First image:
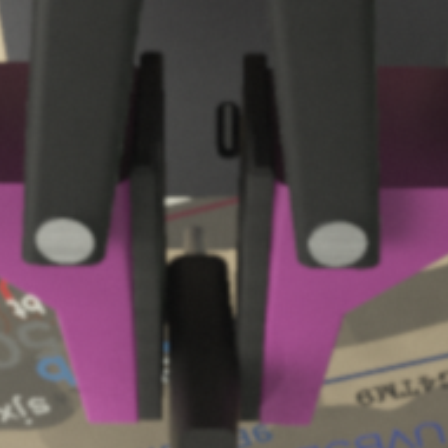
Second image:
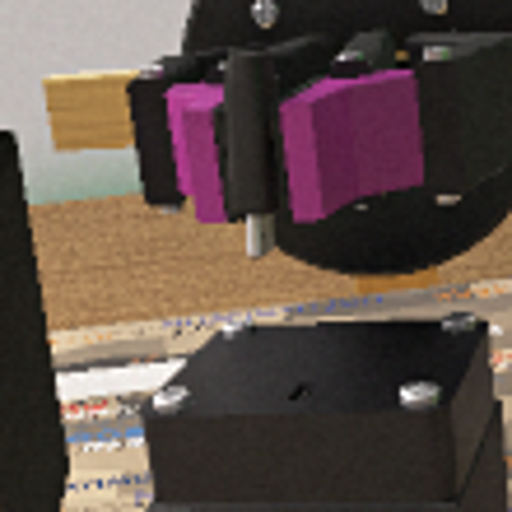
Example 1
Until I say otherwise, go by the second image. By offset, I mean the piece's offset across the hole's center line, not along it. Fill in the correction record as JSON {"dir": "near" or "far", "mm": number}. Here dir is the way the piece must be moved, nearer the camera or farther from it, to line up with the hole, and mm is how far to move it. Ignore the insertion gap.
{"dir": "near", "mm": 1.2}

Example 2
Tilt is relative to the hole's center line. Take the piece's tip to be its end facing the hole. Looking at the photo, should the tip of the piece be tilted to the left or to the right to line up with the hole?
To the right.

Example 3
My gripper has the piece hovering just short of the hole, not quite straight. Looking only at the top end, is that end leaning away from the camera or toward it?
Away from the camera.

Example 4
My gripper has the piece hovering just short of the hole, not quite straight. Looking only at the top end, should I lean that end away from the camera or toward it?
Toward the camera.

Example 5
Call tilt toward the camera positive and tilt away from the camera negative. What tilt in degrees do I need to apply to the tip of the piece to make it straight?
-3°

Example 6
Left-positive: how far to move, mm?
-3.8 mm

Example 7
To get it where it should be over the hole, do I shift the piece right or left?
right
